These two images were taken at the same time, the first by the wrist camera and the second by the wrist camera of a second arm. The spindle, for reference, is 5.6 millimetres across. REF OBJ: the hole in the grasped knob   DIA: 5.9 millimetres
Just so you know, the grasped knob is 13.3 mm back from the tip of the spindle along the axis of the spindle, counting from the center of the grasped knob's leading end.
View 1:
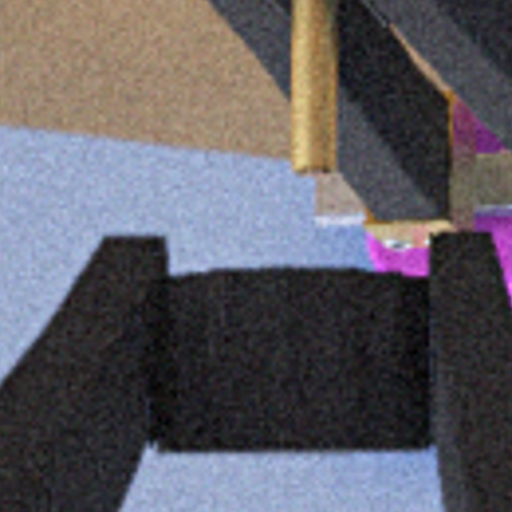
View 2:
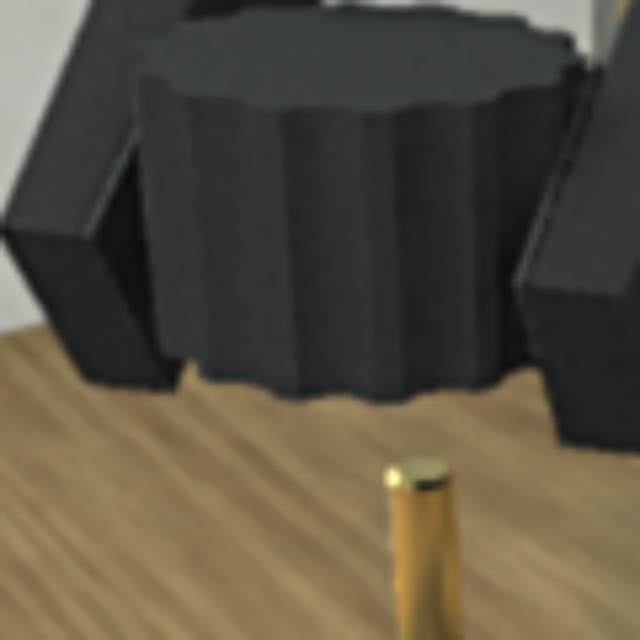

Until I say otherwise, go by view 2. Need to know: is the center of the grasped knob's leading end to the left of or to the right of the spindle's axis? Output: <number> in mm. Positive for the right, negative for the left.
-3

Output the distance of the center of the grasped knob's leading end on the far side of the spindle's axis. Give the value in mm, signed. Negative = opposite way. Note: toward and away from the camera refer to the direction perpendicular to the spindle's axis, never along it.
-1
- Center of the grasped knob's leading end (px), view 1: [294, 282]
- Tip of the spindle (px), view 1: [314, 174]
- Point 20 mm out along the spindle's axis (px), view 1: [314, 335]
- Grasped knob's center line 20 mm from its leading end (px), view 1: [295, 443]
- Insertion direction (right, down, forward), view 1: [-0.01, -1.00, 0.08]
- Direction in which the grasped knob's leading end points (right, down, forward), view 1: [-0.01, -0.99, 0.11]
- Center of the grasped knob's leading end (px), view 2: [373, 324]
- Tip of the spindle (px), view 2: [421, 469]
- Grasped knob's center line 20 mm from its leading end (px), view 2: [361, 68]
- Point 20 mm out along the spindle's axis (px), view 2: [408, 237]
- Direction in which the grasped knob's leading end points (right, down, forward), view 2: [-0.01, 0.85, 0.53]
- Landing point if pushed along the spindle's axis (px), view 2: [383, 475]
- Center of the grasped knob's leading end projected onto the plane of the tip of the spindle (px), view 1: [294, 177]

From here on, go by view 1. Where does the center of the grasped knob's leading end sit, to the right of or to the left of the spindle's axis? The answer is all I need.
Left

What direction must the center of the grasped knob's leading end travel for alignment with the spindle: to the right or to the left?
Right
